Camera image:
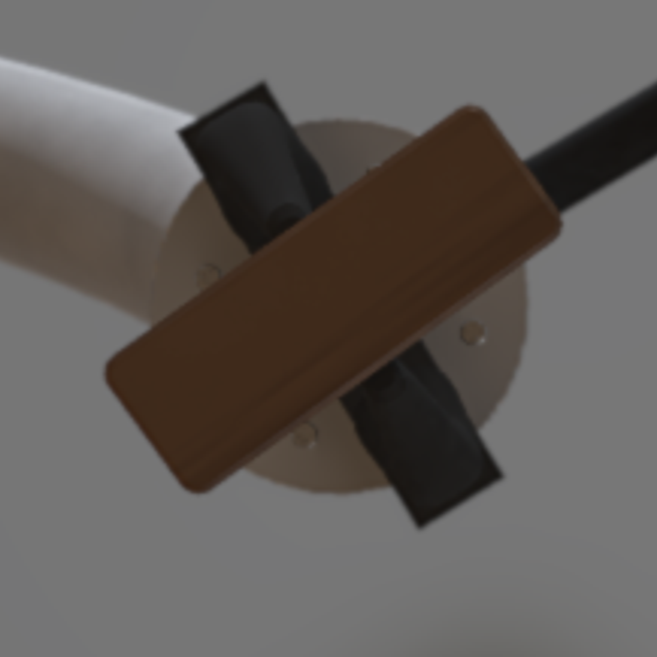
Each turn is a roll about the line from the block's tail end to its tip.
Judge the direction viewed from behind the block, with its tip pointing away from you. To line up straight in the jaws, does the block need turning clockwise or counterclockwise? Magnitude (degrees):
4.7° counterclockwise

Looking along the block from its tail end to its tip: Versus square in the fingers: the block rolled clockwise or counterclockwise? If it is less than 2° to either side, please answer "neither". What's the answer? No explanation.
Clockwise

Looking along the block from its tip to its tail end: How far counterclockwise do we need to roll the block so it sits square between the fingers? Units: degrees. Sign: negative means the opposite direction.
-4.7
